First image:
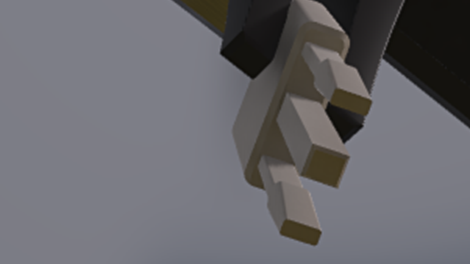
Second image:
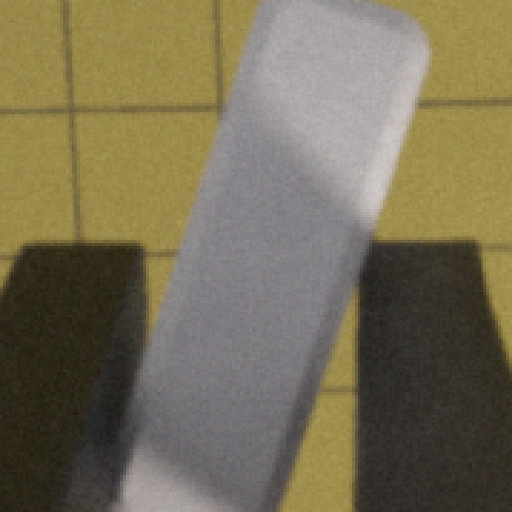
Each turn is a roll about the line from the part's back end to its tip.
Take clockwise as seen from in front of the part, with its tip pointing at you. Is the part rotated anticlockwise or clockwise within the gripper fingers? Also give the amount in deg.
Anticlockwise, 19°

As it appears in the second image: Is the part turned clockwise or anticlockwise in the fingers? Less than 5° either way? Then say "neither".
Clockwise

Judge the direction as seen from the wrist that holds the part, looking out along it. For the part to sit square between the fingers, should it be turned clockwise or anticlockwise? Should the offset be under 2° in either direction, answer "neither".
Anticlockwise

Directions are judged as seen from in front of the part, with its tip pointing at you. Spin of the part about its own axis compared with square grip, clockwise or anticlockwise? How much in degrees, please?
Anticlockwise, 19°

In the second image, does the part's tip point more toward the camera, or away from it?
Away
